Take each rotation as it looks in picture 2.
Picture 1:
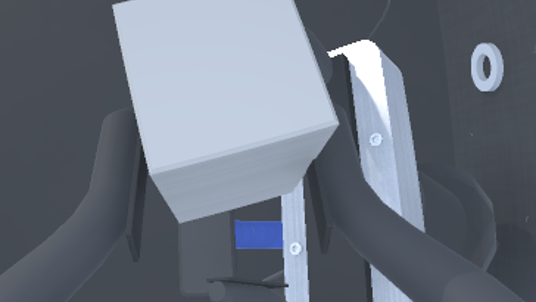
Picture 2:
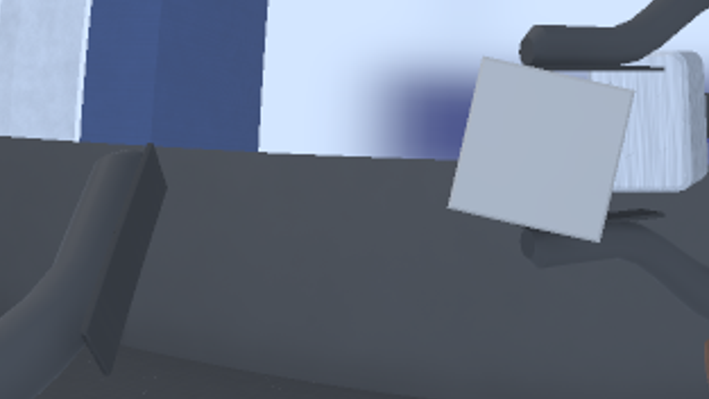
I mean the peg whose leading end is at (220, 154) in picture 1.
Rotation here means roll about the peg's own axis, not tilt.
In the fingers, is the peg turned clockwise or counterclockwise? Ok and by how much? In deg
clockwise, 13.3 deg
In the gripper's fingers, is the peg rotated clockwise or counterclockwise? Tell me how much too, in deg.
clockwise, 13.3 deg
